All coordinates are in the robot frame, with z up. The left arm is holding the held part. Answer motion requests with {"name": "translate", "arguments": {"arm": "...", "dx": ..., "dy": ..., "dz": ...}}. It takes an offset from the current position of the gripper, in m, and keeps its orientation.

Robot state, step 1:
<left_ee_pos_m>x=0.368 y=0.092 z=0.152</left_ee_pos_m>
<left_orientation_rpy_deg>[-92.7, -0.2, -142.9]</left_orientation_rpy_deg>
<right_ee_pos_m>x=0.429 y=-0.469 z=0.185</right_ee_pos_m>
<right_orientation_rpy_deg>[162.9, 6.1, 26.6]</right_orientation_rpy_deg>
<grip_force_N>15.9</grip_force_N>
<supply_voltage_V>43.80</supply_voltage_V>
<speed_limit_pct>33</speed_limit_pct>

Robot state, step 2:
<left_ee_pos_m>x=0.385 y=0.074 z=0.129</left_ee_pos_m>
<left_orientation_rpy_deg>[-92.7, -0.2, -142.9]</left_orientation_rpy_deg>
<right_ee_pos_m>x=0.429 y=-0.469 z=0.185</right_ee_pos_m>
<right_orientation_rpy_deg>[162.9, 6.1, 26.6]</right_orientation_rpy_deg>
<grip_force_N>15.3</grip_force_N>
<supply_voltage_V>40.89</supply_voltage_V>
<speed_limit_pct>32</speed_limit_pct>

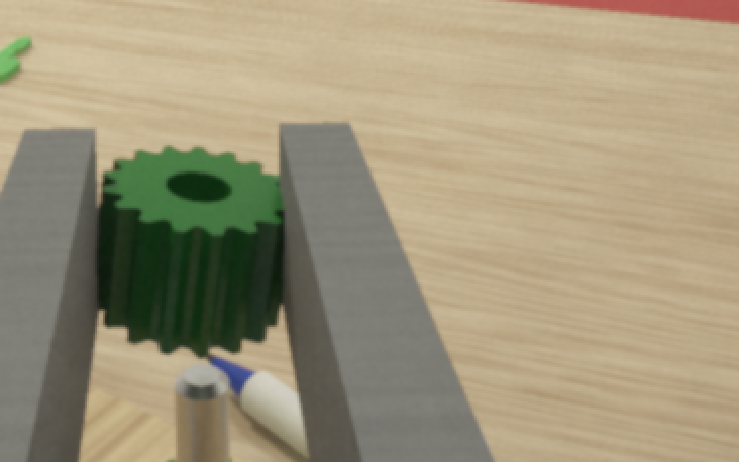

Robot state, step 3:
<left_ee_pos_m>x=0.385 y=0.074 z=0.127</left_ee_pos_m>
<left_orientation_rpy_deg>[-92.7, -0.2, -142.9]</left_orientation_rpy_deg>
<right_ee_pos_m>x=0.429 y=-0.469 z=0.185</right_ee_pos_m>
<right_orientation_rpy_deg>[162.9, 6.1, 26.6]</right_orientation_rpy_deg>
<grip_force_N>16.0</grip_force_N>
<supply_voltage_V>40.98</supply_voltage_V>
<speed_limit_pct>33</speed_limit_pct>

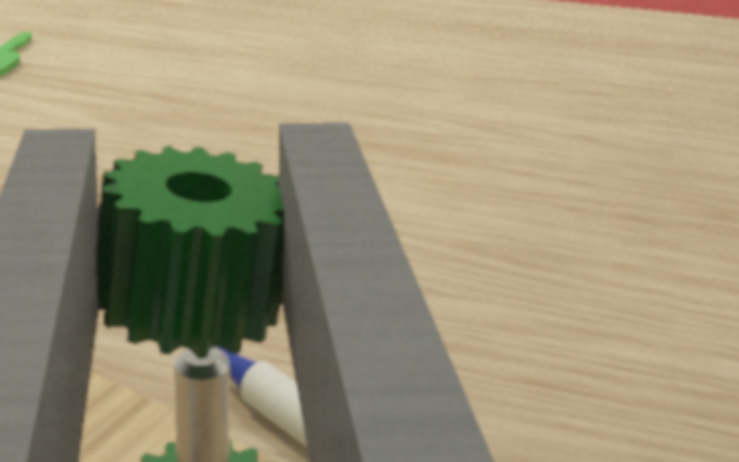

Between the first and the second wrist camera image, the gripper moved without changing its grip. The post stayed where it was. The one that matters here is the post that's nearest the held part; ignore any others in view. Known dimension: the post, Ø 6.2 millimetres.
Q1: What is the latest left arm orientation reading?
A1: [-92.7, -0.2, -142.9]

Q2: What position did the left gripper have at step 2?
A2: x=0.385 y=0.074 z=0.129

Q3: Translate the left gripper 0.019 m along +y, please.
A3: {"name": "translate", "arguments": {"arm": "left", "dx": 0.000, "dy": 0.019, "dz": 0.000}}
